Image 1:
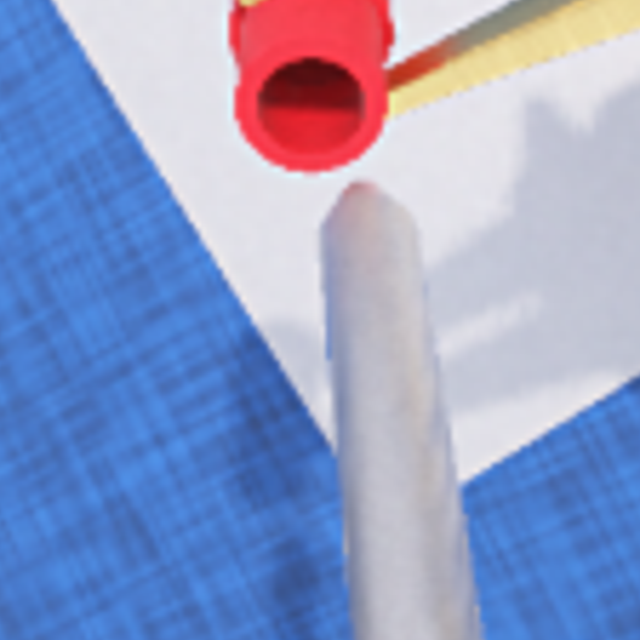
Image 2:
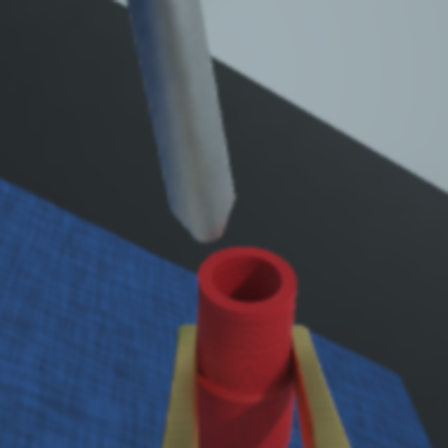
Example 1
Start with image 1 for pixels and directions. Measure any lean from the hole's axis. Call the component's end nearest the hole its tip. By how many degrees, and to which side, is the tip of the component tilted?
3° to the left
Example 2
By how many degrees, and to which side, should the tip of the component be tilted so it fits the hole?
3° to the right
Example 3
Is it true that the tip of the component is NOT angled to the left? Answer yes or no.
no
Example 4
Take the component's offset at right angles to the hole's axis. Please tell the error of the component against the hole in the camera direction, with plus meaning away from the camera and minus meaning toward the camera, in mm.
+5.2 mm
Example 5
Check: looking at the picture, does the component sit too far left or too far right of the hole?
Too far right
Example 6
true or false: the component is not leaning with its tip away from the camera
true
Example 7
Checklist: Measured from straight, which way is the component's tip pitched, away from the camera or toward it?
The tip is pitched 10° toward the camera.
